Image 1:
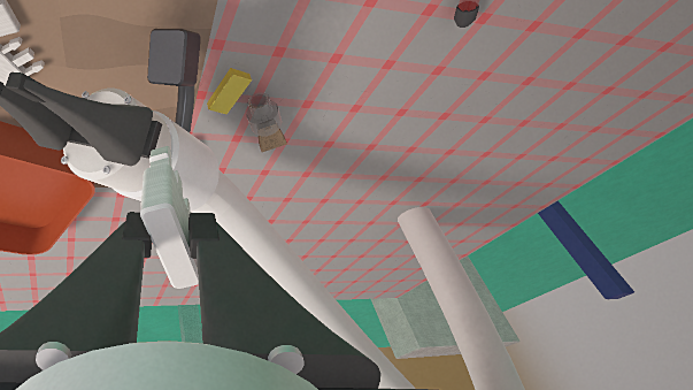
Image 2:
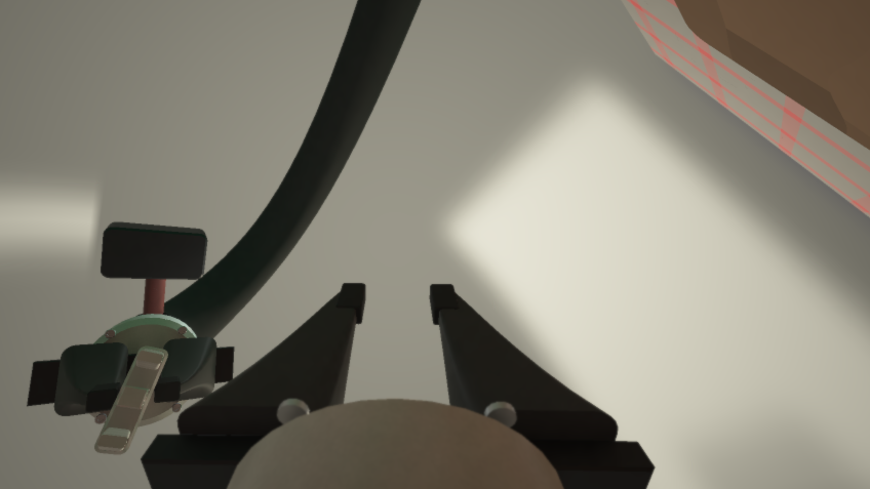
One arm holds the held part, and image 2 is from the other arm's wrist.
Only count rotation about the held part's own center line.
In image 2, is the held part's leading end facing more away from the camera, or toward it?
Toward
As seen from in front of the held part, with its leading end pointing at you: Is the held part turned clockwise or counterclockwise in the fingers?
Clockwise
